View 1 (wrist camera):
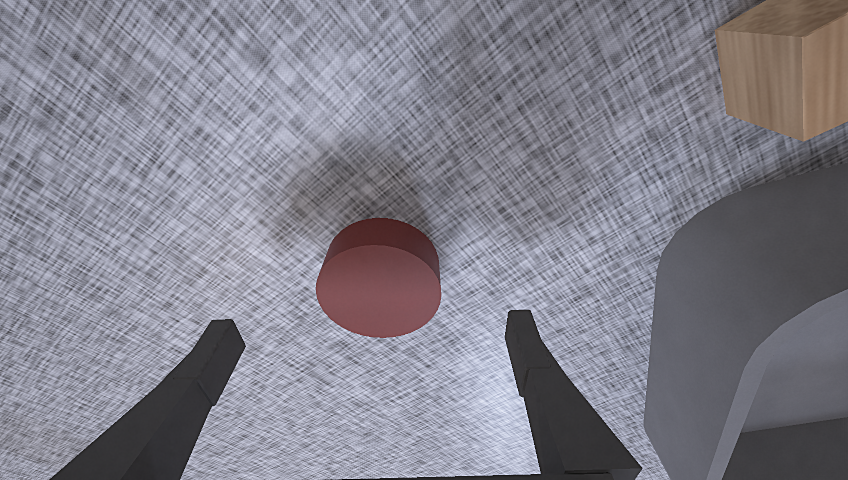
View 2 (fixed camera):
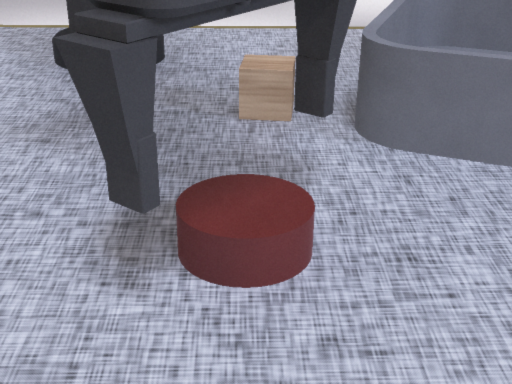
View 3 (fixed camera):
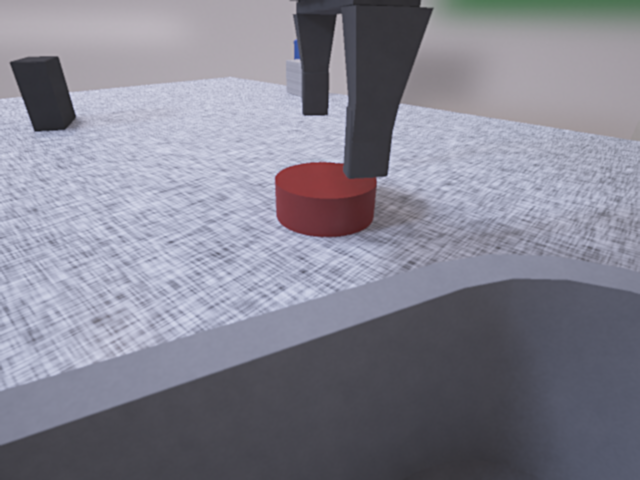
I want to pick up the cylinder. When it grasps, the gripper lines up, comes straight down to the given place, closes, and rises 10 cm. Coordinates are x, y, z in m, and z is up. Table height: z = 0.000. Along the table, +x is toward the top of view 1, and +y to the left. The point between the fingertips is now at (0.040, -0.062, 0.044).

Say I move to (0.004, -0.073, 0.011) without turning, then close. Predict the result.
A finger catches its edge, and pushes it aside.

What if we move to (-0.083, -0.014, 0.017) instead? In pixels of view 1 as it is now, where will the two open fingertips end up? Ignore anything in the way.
(240, 426) and (399, 422)

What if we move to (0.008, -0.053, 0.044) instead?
(240, 381) and (475, 374)

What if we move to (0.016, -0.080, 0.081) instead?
(267, 462) and (571, 454)

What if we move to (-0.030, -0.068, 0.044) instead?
(293, 425) and (500, 419)
